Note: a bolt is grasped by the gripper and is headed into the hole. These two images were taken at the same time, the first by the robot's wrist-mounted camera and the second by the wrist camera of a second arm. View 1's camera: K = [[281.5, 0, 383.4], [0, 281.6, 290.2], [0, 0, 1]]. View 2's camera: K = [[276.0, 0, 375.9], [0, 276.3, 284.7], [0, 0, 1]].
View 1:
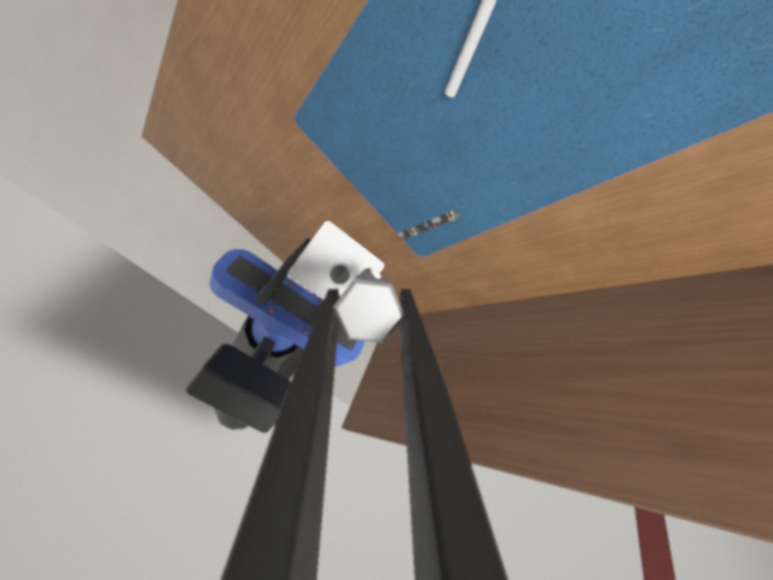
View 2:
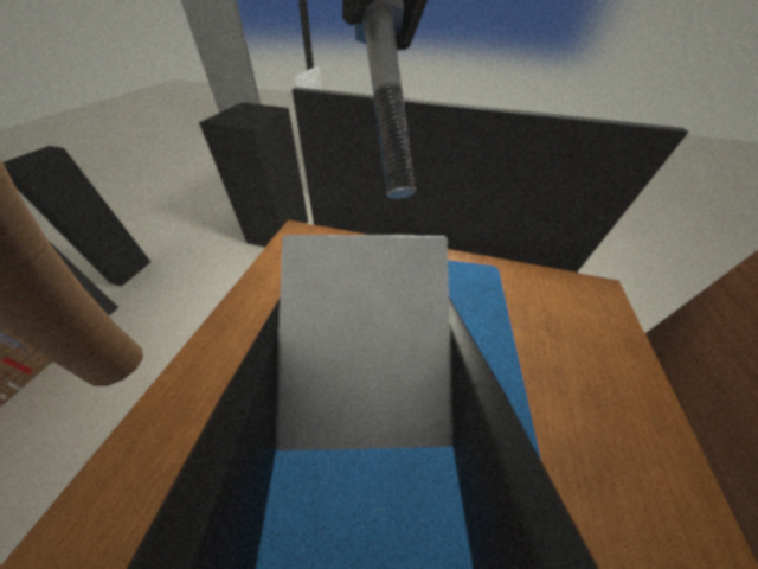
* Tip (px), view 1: (369, 276)
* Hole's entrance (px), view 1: (340, 275)
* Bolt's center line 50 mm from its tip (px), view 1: (369, 293)
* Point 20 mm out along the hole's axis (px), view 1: (342, 279)
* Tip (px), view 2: (401, 193)
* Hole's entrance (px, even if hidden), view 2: (376, 250)
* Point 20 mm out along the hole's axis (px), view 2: (375, 195)
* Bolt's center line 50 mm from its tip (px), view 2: (384, 68)
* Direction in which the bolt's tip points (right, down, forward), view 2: [0.14, 0.99, 0.00]
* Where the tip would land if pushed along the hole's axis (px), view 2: (402, 257)
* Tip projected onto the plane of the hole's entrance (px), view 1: (363, 271)

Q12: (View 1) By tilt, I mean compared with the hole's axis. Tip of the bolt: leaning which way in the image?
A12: Right

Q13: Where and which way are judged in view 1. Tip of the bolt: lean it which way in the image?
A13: Left

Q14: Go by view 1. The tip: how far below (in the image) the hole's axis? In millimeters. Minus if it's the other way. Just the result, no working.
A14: -2

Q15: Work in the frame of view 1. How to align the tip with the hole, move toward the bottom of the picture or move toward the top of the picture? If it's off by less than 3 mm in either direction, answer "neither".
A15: neither

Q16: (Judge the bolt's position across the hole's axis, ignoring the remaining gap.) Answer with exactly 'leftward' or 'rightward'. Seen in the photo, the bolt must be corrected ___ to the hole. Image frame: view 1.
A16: leftward

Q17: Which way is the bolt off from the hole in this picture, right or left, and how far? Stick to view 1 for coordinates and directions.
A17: Right, 15 mm
